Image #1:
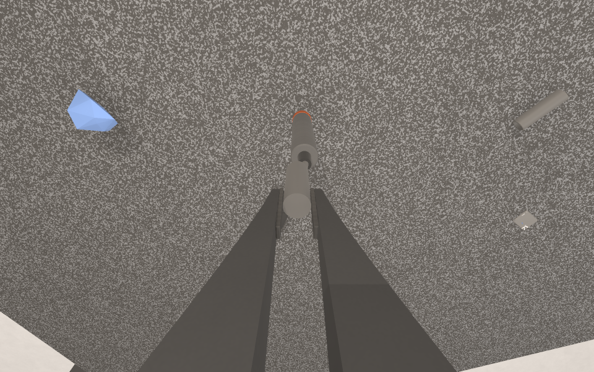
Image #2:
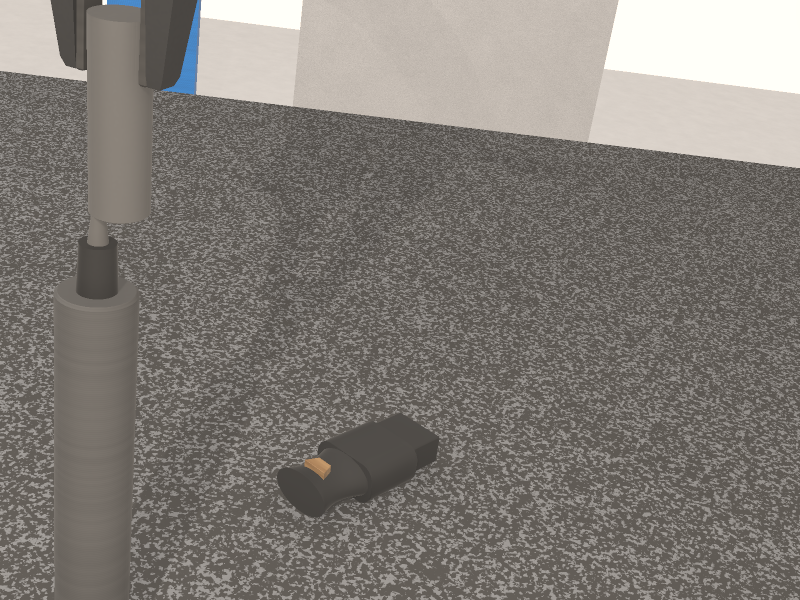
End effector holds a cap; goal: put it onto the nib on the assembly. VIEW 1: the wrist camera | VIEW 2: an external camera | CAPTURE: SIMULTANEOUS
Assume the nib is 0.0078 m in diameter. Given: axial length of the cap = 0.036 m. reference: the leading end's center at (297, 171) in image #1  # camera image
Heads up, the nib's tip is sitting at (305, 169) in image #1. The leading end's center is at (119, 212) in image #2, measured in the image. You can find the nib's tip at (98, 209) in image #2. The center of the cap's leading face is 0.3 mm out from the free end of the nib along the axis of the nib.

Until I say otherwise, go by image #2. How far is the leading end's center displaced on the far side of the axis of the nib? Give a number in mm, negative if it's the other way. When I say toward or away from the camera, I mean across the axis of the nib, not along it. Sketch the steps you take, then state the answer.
Image #2: leading end at (119, 212), nib at (98, 209)
Image #1: leading end at (297, 171), nib at (305, 169)
Let g be the gap along the axis, d the offset away from image #2's camera, and s the offset to the right in image #2
s ≈ 3.7 mm
In image #2 it looks -0.4 mm out along the axis: 0.92 g + 0.38 d = -0.4
In image #1 it looks 0.5 mm out along the axis: 0.4 g + 0.78 d + 0.48 s = 0.5
Solving: g = 0.3 mm, d = -1.8 mm
Answer: -1.8
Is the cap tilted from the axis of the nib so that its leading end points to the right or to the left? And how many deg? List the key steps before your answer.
Leading end at (119, 212)
30 mm back along its center line: (120, 47)
If it were straight, that would be at (124, 45)
The difference has a component of 3.3 px to the left
At about 6.2 px/mm, that's 3.3 / 6.2 = 0.5 mm
Its rear end leans asin(0.5 / 30) = 1° that way, so its leading end points to the right
Answer: 1 degree right
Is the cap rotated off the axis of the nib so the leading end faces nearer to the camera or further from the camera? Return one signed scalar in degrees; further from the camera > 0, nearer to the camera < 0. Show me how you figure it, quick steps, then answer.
Leading end at (119, 212)
30 mm back along its center line: (120, 47)
If it were straight, that would be at (124, 45)
The difference has a component of 1.4 px nearer to the camera
At about 1.52 px/mm, that's 1.4 / 1.52 = 0.9 mm
Its rear end leans asin(0.9 / 30) = 2° that way, so its leading end points further from the camera
Answer: 2
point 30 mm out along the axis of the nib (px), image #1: (307, 199)
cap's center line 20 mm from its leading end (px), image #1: (297, 188)
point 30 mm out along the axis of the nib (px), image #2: (101, 43)
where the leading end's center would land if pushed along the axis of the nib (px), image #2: (119, 213)
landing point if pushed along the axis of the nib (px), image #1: (297, 170)
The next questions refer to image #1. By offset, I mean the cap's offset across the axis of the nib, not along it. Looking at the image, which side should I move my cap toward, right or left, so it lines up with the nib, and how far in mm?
Right, 4.0 mm
